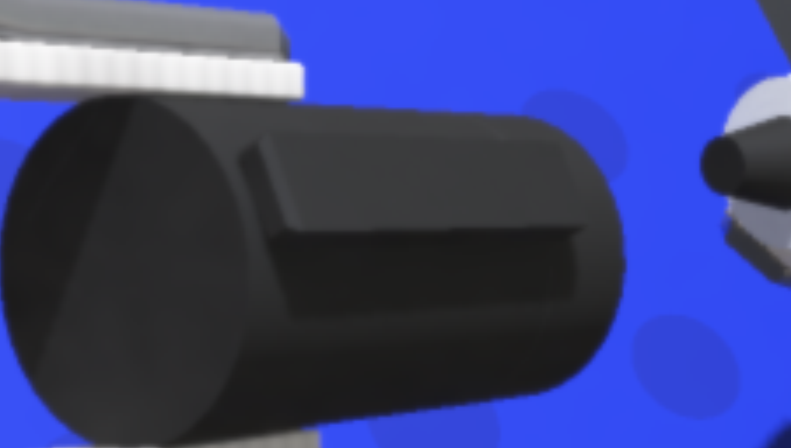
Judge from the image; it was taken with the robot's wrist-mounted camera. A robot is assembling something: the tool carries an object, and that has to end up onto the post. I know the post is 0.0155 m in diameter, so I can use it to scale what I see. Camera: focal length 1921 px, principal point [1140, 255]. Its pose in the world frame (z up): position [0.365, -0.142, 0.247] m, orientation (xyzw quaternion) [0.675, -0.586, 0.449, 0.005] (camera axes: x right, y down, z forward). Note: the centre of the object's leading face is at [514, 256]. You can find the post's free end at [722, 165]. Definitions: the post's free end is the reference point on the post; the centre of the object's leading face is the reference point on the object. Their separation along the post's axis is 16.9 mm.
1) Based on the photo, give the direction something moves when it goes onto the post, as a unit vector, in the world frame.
[0.52, -0.84, -0.17]
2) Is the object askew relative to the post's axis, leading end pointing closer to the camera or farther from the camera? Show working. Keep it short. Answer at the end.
If it were straight, the object would be seen about 49° from end-on
It's seen about 42° from end-on
Its tail end leans 49 - 42 = 7° closer to the camera, so its leading end points farther from the camera
Answer: Farther
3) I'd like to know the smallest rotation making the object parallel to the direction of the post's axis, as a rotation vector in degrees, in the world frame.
[-6, -3, -2]
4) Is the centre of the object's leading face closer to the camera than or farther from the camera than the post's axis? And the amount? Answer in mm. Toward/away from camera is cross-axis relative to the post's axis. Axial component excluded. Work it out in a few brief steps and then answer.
Leading end at [514, 256], post at [722, 165]
Gap along the axis ≈ 16.9 mm
Pushed straight on, it lands at [683, 241]
Its miss has a component of 43.7 px farther from the camera
Scale that way ≈ 9.55 px/mm
Offset = 43.7 / 9.55 = 4.6 mm
Answer: Farther, 4.6 mm
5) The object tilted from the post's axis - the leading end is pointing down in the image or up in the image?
Down
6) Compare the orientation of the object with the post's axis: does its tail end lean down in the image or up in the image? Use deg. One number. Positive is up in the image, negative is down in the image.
+2
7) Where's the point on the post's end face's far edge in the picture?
[700, 167]
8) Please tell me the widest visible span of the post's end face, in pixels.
60 px
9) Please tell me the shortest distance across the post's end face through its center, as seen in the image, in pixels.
45 px
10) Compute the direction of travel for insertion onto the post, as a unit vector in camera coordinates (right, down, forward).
[0.51, -0.07, 0.86]
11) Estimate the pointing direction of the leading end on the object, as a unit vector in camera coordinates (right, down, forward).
[0.40, -0.03, 0.91]
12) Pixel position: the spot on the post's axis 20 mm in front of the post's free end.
[519, 173]
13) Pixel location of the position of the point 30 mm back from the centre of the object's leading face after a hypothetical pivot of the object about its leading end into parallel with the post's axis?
[105, 290]
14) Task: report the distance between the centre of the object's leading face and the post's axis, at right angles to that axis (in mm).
7.4 mm
